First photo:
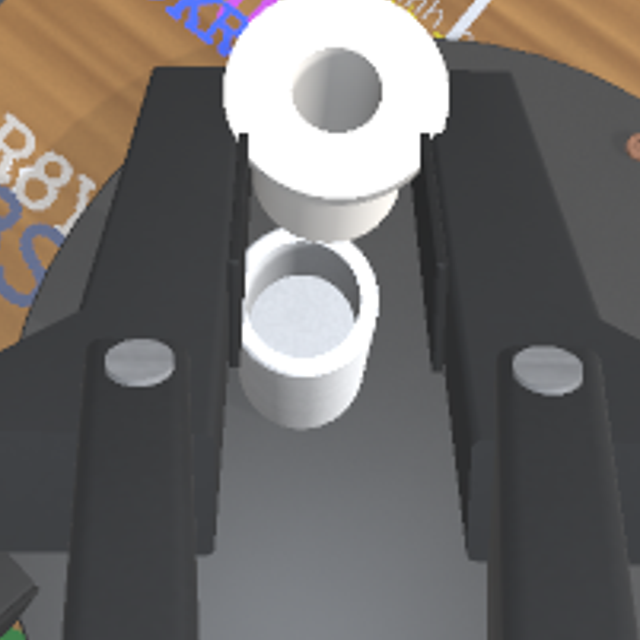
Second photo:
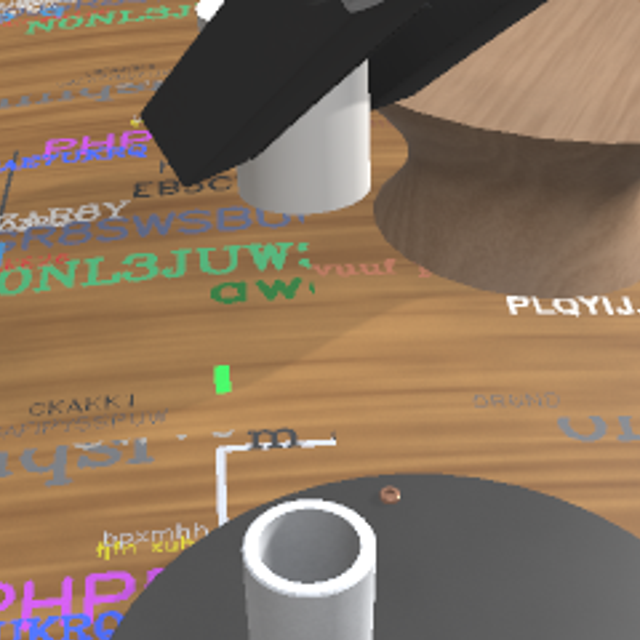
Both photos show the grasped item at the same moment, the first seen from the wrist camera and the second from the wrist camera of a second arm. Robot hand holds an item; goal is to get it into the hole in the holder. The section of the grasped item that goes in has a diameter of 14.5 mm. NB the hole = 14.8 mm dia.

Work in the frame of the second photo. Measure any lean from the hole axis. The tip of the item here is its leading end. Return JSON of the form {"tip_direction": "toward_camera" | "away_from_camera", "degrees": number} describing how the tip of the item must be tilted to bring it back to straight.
{"tip_direction": "away_from_camera", "degrees": 4}
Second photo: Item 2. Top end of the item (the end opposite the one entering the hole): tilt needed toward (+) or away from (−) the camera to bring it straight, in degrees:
4°
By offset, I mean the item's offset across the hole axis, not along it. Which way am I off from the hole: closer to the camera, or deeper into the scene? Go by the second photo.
Deeper into the scene.
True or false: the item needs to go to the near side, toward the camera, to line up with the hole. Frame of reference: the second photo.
True
